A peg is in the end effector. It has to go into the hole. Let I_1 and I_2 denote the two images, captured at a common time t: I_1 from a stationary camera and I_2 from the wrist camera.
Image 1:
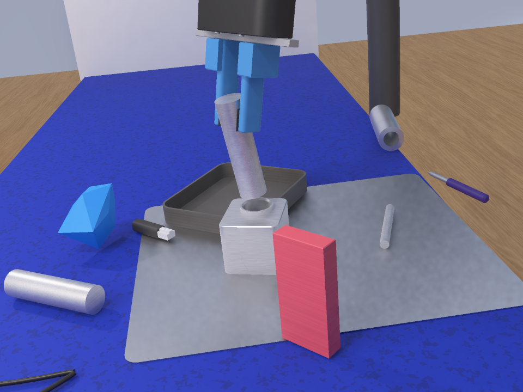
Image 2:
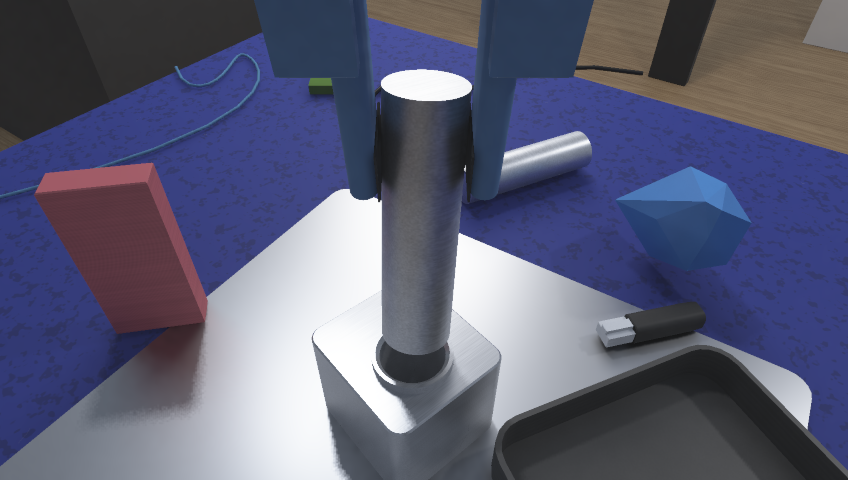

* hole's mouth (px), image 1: x=256, y=204
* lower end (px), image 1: x=253, y=192
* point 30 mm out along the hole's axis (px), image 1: x=253, y=175
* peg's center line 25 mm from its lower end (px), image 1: x=247, y=169
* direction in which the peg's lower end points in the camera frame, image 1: [0.22, 0.86, 0.45]
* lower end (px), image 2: x=415, y=329
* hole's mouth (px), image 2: x=412, y=352
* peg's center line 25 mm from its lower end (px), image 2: x=418, y=277
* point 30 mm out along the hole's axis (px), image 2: x=411, y=301
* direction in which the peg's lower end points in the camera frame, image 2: [-0.04, 0.82, 0.57]
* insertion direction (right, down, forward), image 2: [0.00, 0.73, 0.68]
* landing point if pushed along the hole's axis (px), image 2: x=416, y=349
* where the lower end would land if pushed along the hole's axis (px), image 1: x=254, y=204

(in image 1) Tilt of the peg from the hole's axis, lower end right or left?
right

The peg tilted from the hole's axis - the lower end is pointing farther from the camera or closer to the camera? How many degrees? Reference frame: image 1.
3° farther

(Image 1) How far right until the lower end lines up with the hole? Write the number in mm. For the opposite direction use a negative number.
2

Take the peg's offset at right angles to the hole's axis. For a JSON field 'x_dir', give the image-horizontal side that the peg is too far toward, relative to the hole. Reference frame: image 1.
left
